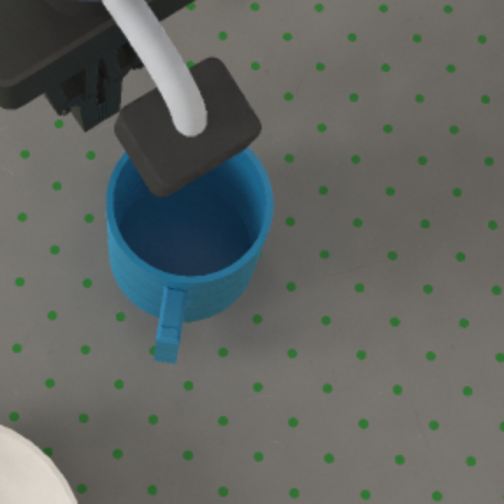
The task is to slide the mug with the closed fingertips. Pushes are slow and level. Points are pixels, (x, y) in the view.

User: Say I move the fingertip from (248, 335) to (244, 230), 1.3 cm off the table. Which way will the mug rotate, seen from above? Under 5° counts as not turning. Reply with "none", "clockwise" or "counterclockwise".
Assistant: counterclockwise
